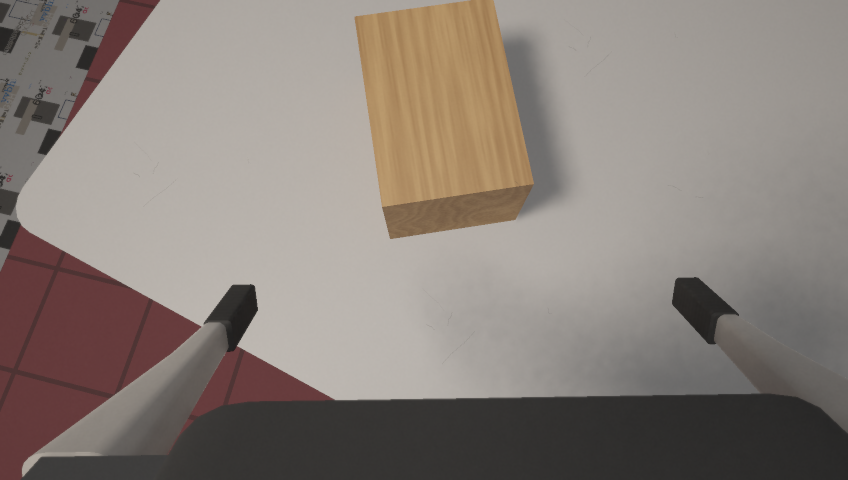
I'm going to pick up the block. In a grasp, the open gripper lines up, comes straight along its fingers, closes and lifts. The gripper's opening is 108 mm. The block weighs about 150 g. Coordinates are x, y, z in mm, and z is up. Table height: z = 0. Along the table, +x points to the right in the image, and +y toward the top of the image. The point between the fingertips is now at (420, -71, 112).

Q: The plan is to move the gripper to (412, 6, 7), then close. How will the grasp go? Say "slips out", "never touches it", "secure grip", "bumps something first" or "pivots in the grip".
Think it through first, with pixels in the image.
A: Open fingertips: (318, 170) and (547, 166)
Their height above the table: 7 mm
Way in: clear.
The fingers overlap it by 52 mm from their tips.
Width at the pads: 60 mm
Once gripped, the pads press on it head-on.
Weight: about 150 g
Center of mass: (439, 123)
The pads can hold that.
Answer: secure grip
